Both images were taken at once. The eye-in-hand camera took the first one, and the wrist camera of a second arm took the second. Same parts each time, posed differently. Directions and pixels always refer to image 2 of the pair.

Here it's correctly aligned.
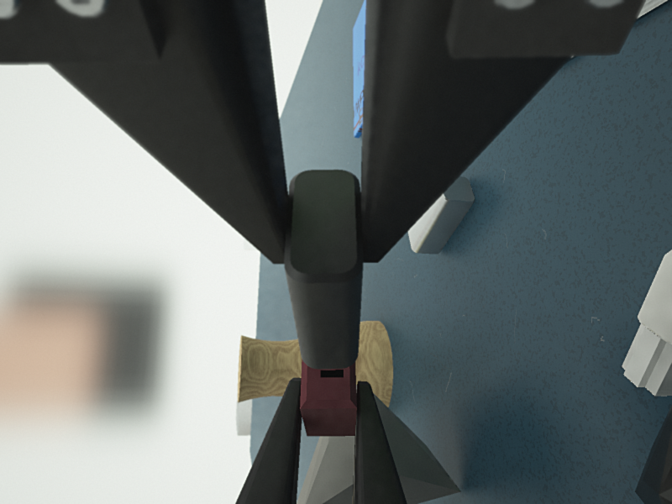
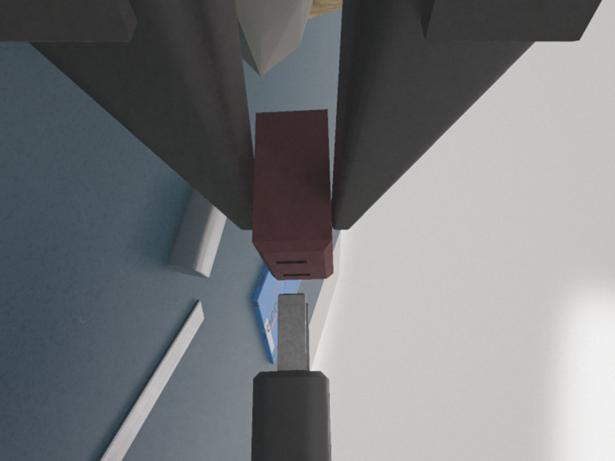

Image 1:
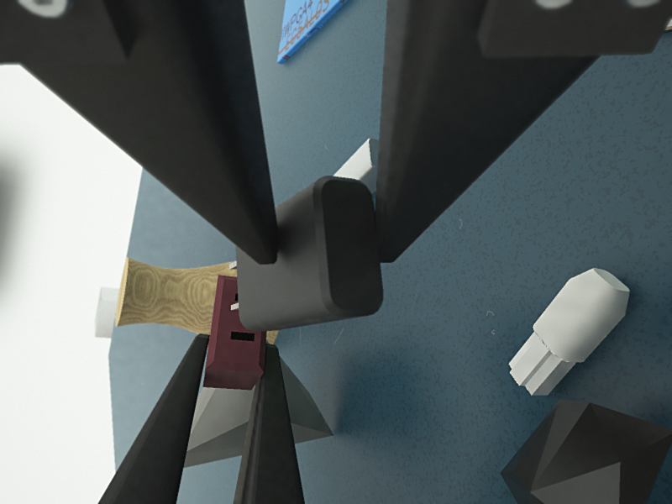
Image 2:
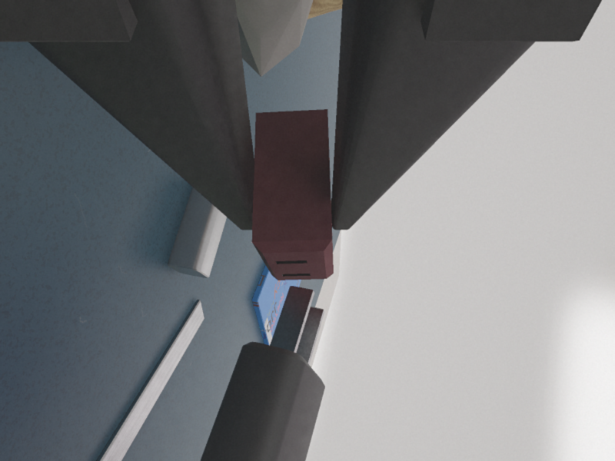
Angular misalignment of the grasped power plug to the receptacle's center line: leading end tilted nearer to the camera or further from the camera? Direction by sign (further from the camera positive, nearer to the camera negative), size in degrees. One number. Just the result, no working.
9
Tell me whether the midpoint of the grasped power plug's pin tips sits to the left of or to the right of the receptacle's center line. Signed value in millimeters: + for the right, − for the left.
3.6
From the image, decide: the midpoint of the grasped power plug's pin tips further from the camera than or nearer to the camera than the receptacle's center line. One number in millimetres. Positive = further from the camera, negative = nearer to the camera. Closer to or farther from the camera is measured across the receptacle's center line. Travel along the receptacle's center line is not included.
7.3
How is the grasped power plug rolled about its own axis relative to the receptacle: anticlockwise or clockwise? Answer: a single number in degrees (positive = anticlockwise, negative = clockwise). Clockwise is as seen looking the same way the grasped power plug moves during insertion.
12
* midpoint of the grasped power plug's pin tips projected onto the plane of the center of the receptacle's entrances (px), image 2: (308, 275)
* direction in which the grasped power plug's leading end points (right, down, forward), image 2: [0.29, -0.84, 0.46]

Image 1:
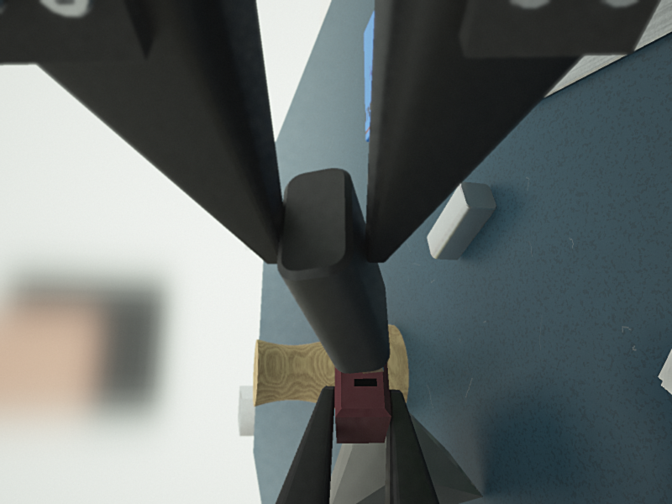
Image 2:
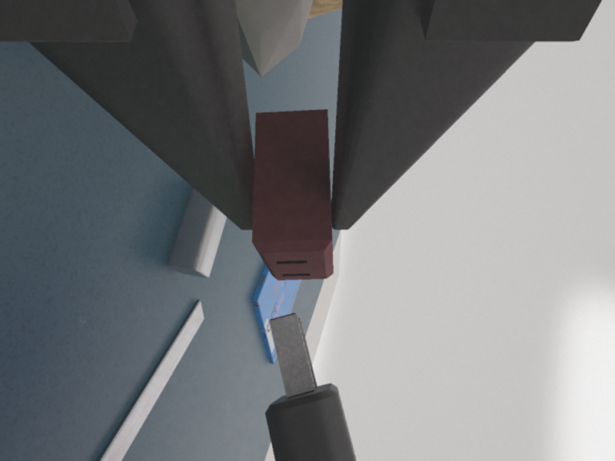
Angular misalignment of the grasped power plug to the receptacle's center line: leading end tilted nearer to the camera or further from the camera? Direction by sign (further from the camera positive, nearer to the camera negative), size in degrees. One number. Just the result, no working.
-2
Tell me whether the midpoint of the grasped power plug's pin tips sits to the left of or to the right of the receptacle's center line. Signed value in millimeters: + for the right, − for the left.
-2.1
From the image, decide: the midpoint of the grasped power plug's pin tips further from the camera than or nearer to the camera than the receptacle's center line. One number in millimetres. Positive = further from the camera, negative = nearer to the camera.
-0.8
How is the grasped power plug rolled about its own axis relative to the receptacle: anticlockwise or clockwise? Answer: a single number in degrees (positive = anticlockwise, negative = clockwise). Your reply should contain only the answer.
0
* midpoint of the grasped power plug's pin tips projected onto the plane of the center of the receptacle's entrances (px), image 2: (285, 268)
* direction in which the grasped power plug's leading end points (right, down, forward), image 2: [-0.25, -0.92, 0.29]

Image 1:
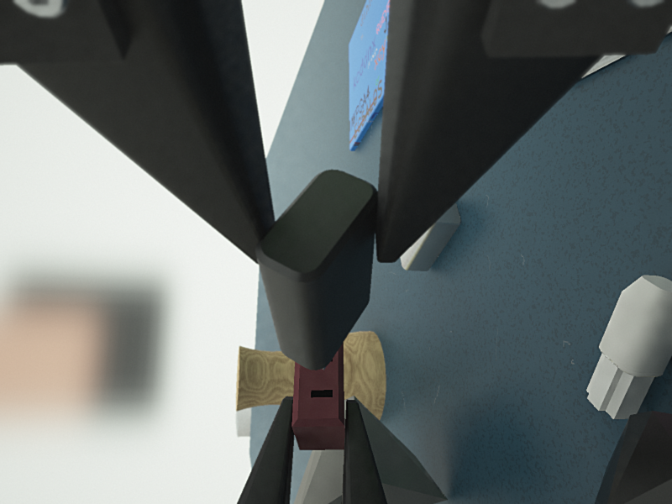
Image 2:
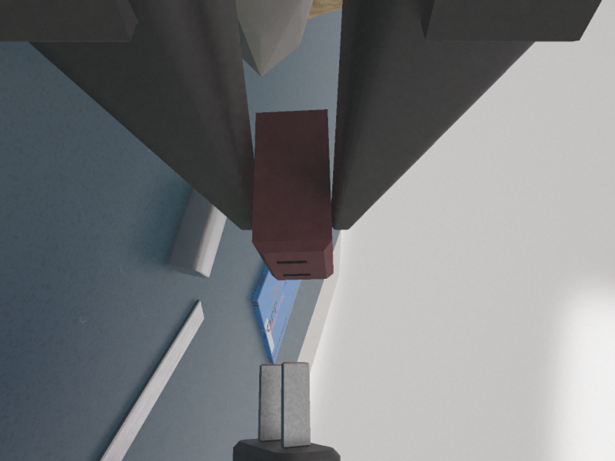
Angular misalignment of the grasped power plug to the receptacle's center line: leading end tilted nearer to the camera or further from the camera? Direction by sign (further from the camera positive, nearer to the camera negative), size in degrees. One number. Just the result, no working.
-1
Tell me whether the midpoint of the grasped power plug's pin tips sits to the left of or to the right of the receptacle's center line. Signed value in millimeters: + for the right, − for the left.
-2.6
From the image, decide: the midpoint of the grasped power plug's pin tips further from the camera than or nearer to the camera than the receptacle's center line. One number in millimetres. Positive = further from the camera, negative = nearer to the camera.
1.1
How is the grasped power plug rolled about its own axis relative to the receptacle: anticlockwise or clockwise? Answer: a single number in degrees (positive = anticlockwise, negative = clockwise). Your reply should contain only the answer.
-32
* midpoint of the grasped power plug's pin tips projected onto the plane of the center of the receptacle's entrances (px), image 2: (283, 270)
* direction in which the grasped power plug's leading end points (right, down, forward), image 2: [-0.01, -0.94, 0.33]
